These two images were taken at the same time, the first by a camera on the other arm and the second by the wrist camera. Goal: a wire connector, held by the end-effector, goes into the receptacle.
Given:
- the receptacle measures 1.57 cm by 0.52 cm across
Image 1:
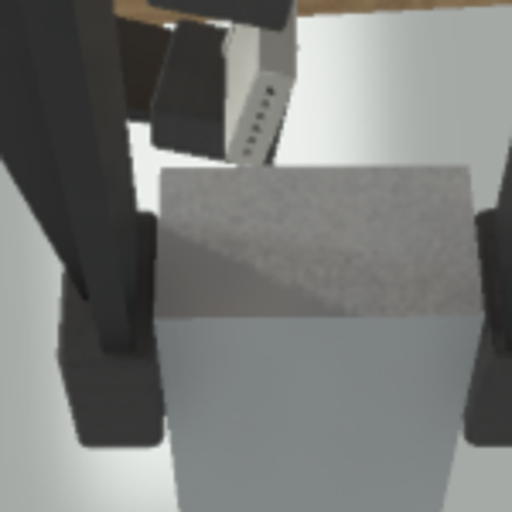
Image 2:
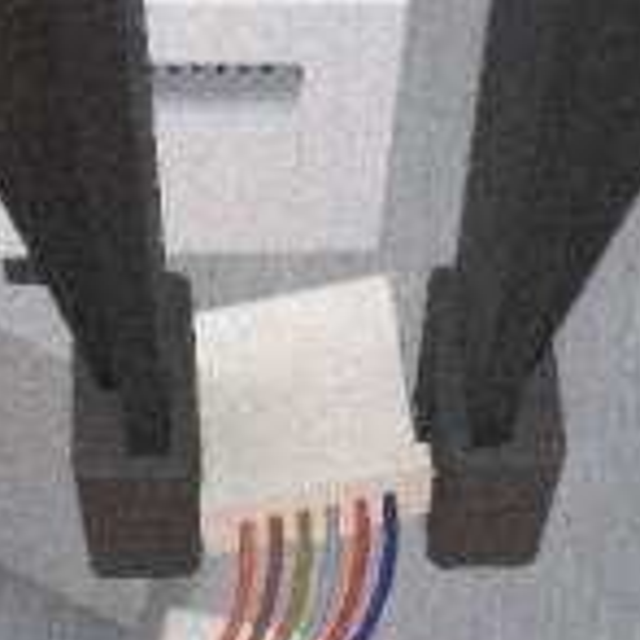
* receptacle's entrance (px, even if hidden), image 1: (261, 298)
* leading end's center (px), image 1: (259, 122)
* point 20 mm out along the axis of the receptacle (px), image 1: (260, 144)
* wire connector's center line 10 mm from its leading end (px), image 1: (259, 55)
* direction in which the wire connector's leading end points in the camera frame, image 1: [0.00, 0.87, -0.49]
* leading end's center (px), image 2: (294, 312)
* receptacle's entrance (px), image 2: (210, 89)
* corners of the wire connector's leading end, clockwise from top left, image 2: (190, 312), (387, 270), (397, 313), (204, 353)
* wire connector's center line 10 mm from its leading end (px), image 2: (306, 411)
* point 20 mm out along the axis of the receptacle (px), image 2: (227, 250)
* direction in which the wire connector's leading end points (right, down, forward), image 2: [-0.08, -0.78, 0.61]
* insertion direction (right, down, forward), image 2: [-0.09, -0.78, 0.62]
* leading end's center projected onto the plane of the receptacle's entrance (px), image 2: (264, 87)
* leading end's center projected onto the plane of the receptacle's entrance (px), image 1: (260, 325)

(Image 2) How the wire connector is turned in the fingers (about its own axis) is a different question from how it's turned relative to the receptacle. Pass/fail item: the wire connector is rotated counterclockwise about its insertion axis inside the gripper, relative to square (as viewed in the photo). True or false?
True

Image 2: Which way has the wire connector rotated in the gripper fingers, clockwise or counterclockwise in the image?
Counterclockwise

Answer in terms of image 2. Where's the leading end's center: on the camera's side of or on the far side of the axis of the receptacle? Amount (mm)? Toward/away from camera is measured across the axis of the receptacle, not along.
0 mm

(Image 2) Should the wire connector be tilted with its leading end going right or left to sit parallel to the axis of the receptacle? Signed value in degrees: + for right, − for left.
-1

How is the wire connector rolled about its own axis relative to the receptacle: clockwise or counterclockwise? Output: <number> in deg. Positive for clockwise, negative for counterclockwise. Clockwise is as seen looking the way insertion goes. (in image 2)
-15

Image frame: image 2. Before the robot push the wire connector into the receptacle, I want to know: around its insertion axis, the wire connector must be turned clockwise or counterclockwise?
Clockwise

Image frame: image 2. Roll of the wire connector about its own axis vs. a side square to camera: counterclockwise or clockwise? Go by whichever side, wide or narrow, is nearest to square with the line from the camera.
counterclockwise
